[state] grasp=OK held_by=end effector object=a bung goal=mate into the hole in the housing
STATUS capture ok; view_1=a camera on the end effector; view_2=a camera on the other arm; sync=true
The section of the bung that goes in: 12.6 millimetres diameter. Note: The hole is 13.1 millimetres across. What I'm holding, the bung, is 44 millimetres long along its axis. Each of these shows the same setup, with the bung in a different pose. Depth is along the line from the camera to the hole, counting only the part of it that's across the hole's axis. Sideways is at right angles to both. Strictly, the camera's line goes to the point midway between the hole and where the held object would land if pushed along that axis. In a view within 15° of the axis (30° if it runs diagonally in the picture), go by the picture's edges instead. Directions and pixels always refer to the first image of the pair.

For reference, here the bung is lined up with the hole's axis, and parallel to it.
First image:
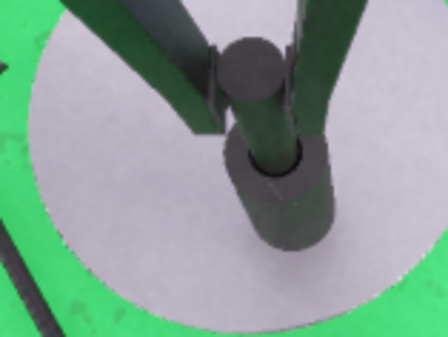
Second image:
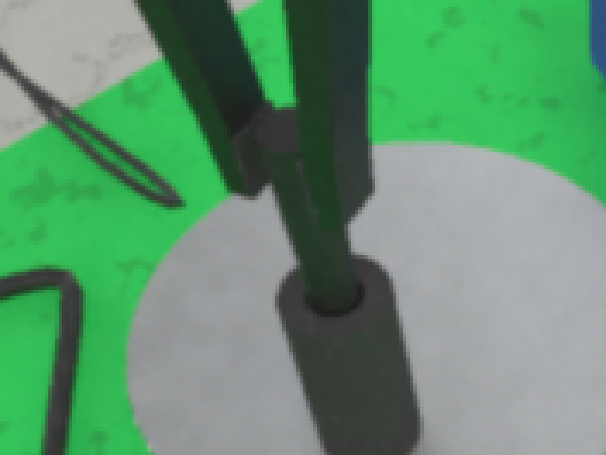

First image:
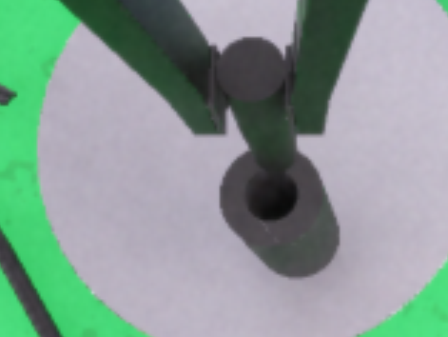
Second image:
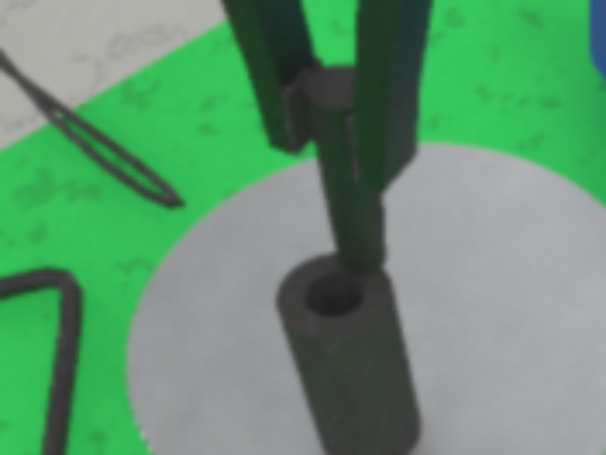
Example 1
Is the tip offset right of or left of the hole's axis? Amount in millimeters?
6 mm right

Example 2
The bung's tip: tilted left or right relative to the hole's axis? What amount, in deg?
4° left

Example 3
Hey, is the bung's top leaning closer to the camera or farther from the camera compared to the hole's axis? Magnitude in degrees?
1° farther
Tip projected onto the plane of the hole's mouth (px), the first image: (277, 154)

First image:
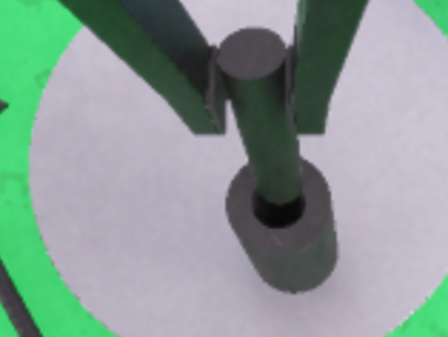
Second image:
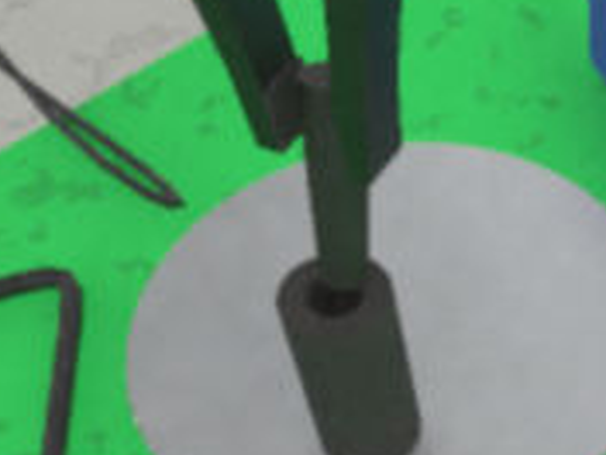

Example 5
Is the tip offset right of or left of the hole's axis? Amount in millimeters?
2 mm right

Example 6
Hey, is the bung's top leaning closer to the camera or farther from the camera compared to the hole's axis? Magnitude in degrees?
16° farther
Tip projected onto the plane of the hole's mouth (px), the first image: (281, 187)
